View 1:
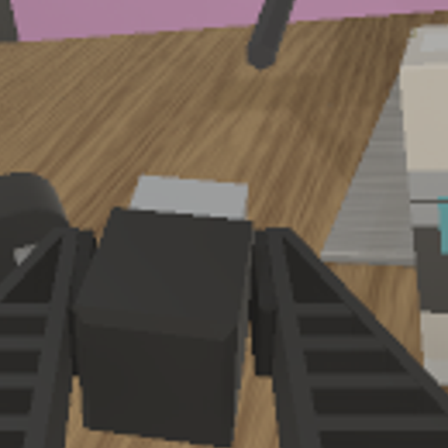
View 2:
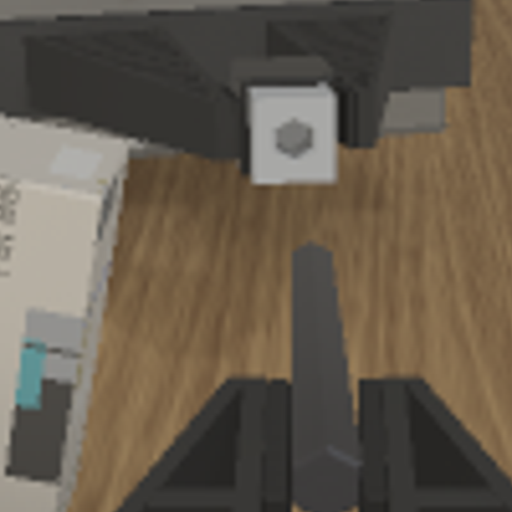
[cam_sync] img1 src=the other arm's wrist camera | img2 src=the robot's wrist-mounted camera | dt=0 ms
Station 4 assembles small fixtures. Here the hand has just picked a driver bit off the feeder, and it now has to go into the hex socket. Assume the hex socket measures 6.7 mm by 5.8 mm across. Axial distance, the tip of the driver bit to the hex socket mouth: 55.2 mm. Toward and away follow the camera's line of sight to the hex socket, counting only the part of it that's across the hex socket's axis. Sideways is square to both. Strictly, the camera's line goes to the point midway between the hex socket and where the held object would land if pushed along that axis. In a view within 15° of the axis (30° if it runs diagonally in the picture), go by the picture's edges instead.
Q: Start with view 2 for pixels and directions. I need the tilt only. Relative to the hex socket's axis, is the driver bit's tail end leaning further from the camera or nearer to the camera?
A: nearer
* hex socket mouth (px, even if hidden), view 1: [193, 226]
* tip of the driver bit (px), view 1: [259, 58]
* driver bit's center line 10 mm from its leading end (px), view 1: [269, 30]
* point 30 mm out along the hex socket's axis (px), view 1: [220, 114]
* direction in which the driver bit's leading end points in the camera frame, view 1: [-0.27, 0.58, -0.77]
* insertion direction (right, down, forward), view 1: [-0.17, 0.48, -0.86]
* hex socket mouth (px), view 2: [294, 140]
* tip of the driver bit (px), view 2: [311, 263]
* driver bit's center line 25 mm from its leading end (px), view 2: [314, 312]
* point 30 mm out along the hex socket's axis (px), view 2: [317, 192]
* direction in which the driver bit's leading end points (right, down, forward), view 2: [-0.01, -0.13, 0.99]
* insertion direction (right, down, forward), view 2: [-0.12, -0.26, 0.96]
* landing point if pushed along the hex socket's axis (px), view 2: [269, 151]
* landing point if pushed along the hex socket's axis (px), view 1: [224, 240]
